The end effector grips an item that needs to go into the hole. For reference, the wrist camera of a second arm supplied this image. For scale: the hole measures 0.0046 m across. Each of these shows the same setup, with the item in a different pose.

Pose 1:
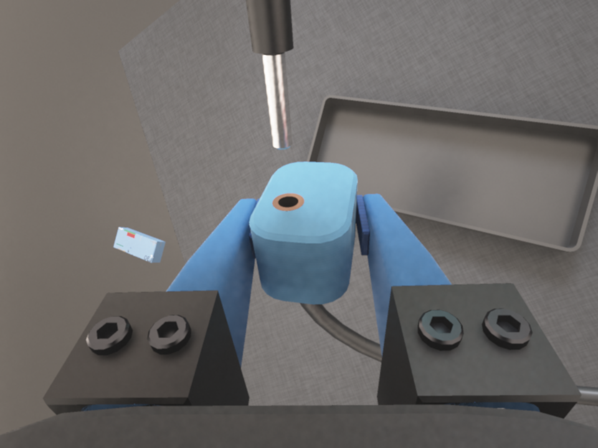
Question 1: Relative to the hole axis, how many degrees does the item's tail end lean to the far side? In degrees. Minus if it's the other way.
0

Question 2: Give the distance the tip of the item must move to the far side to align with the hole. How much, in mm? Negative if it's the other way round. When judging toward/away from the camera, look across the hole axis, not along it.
0

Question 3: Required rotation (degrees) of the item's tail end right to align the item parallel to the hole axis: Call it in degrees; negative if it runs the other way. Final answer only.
0

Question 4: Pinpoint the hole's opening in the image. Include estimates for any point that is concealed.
[288, 201]

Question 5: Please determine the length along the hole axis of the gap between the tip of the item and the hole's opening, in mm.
13

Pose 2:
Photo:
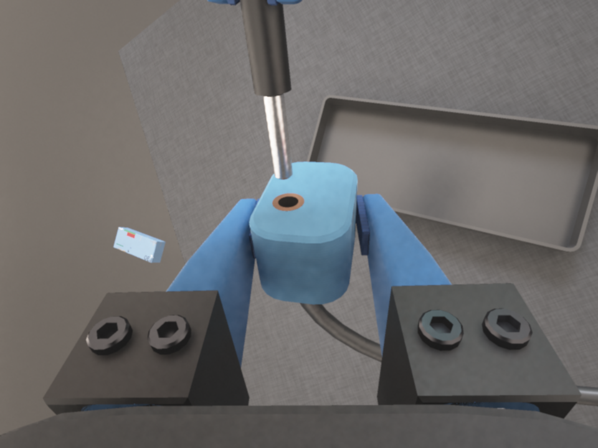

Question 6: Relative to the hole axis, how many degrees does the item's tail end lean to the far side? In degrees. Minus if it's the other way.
4

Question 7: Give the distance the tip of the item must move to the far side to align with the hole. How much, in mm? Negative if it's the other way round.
-1

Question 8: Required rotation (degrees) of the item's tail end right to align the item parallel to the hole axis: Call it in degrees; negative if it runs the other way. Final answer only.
1

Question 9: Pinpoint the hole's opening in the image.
[288, 201]

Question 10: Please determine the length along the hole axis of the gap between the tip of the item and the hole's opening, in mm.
6

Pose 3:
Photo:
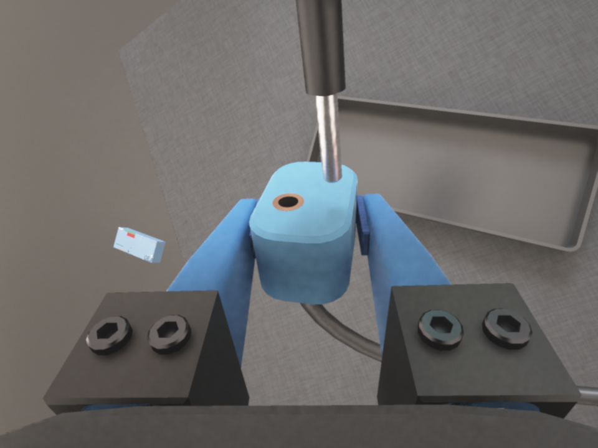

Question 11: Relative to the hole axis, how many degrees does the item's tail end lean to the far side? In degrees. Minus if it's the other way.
2

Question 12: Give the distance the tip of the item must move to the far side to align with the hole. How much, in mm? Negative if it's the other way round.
3

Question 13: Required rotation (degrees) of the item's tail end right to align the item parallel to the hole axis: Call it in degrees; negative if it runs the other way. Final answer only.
3

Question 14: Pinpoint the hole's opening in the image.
[288, 201]

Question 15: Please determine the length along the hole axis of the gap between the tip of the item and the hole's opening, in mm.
7
